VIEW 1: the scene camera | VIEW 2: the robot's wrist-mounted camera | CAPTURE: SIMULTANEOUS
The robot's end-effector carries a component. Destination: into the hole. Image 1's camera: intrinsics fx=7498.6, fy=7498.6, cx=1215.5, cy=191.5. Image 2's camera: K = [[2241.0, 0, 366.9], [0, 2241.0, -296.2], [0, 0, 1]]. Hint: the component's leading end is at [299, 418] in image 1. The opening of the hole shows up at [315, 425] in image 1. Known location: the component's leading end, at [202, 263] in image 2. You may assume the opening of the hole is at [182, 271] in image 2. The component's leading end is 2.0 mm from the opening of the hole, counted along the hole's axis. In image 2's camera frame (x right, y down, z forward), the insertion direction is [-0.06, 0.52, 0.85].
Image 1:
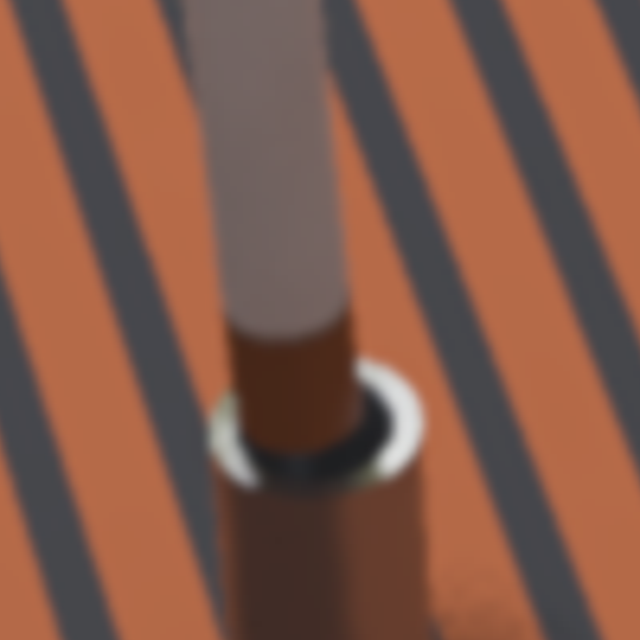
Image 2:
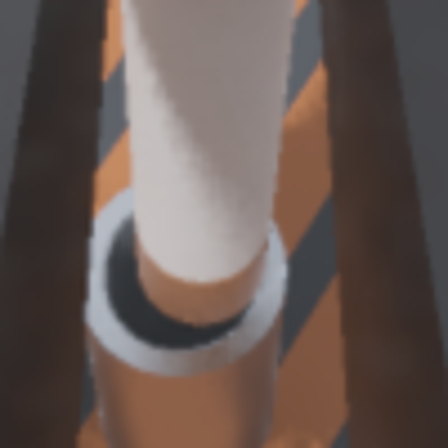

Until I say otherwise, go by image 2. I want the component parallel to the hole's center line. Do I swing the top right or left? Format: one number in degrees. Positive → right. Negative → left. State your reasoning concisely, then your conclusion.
Leading end at [202, 263]
50 mm back along its center line: [207, 35]
If it were straight, that would be at [198, 9]
The difference has a component of 8.5 px right
At about 16.33 px/mm, that's 8.5 / 16.33 = 0.5 mm
Its top leans asin(0.5 / 50) = 1° that way, so its leading end points left
=> -1
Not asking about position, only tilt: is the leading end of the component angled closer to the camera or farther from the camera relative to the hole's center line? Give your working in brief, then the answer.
If it were straight, the component would be seen about 18° from end-on
It's seen about 16° from end-on
Its top leans 18 - 16 = 2° closer to the camera, so its leading end points farther from the camera
=> Farther
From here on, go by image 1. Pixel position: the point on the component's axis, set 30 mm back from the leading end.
[266, 133]
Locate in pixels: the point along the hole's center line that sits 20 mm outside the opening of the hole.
[302, 240]
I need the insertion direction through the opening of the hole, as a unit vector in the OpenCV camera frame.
[-0.03, 0.75, 0.66]
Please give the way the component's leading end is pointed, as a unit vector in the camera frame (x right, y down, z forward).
[0.00, 0.76, 0.66]
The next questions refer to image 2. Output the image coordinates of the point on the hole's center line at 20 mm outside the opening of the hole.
[178, 187]
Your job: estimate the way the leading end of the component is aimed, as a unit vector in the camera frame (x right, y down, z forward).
[-0.07, 0.50, 0.87]
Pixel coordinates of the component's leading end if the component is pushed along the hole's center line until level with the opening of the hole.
[202, 271]
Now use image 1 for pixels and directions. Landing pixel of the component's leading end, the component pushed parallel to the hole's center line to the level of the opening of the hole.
[301, 436]
